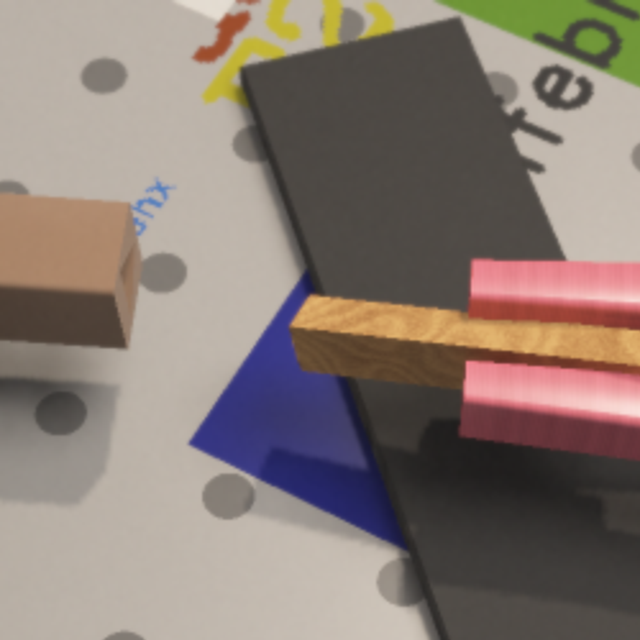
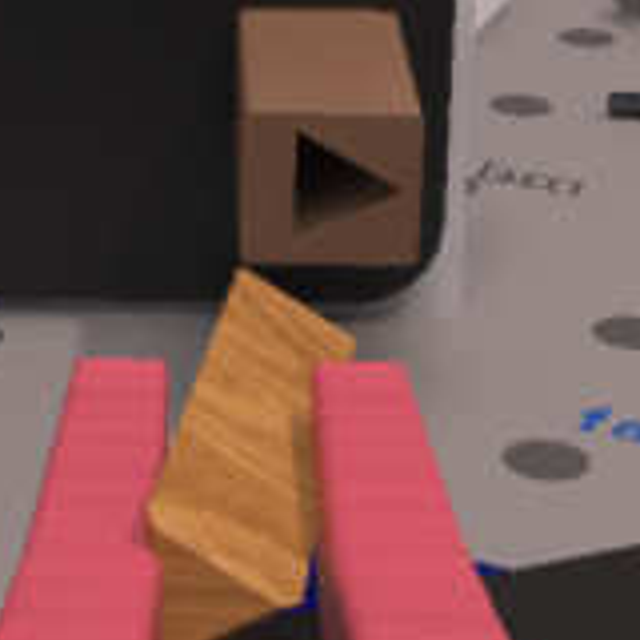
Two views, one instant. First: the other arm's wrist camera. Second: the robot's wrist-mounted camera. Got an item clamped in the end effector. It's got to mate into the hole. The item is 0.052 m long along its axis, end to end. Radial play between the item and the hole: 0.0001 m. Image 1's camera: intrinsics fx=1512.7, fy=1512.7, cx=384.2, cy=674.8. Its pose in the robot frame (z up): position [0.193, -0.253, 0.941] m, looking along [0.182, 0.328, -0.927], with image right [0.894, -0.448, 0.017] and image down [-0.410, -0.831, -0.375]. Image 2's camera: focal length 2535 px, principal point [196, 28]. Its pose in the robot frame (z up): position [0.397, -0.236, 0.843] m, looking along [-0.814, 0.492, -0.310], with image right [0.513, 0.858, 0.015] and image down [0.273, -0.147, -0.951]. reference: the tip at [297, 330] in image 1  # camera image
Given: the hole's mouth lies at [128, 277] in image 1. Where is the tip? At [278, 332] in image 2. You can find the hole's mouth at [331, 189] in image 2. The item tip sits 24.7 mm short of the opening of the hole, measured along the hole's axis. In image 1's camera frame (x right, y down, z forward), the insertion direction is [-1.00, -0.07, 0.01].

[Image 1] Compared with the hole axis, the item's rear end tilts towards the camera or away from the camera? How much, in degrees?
towards, 10 degrees

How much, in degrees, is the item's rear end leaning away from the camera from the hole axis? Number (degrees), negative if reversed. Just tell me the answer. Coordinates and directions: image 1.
-10

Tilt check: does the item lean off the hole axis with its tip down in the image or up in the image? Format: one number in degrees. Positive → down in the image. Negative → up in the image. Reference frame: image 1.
-2

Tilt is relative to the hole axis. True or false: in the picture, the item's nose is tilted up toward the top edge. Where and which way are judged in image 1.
True
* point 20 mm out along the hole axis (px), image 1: [267, 287]
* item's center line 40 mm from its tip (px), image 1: [574, 361]
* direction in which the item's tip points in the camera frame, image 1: [-0.97, -0.15, 0.17]
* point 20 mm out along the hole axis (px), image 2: [343, 281]
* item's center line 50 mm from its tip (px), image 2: [200, 584]
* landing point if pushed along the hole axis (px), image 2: [269, 214]
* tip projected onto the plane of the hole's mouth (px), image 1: [126, 318]
